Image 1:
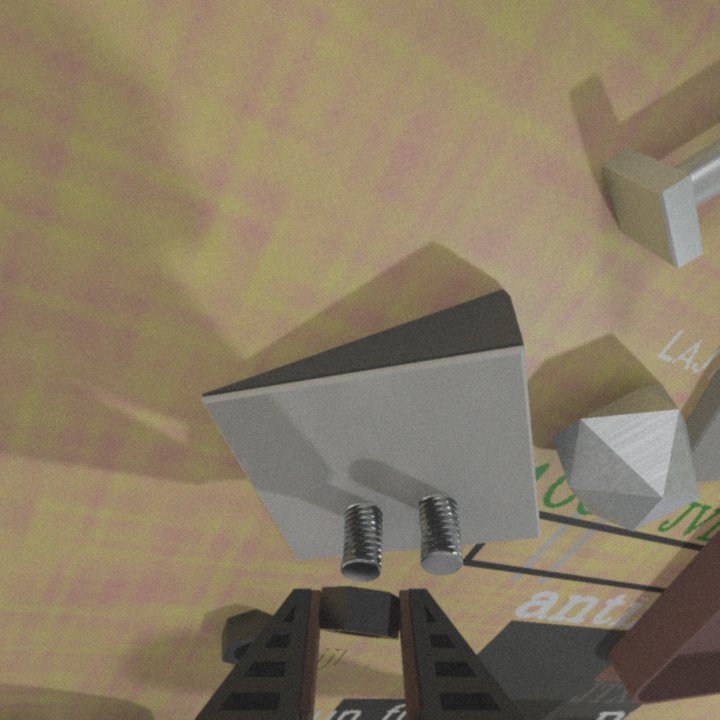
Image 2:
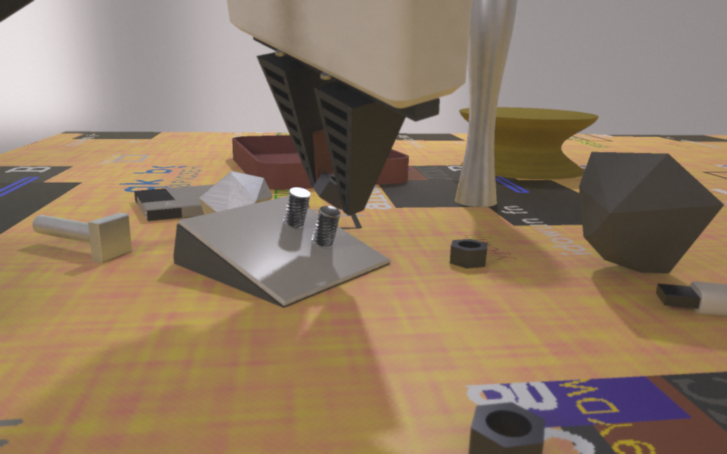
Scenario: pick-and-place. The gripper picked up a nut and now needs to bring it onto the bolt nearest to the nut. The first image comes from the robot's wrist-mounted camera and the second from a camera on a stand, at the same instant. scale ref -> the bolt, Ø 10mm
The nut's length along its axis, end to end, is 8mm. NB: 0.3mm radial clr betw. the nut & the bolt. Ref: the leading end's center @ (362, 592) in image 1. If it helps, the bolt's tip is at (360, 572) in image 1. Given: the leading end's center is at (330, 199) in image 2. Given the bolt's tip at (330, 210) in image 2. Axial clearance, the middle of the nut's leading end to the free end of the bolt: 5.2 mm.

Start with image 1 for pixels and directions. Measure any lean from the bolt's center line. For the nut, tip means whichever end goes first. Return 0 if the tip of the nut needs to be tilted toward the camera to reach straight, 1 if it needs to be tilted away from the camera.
1

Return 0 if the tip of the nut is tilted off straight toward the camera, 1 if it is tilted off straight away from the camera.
0
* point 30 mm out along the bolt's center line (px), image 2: (345, 146)
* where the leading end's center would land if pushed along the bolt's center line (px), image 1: (363, 571)
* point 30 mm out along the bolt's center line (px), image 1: (352, 718)
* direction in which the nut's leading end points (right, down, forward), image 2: [-0.54, 0.81, 0.24]

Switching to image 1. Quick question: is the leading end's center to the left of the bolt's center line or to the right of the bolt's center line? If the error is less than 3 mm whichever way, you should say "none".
none
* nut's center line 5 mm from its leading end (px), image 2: (336, 190)
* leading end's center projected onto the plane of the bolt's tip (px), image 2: (328, 210)
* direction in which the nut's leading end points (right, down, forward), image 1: [0.11, -0.87, 0.49]

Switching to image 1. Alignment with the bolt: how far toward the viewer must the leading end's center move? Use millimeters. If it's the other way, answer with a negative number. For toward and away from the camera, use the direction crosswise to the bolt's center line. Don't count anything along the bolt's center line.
-0.6
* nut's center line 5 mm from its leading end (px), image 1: (359, 616)
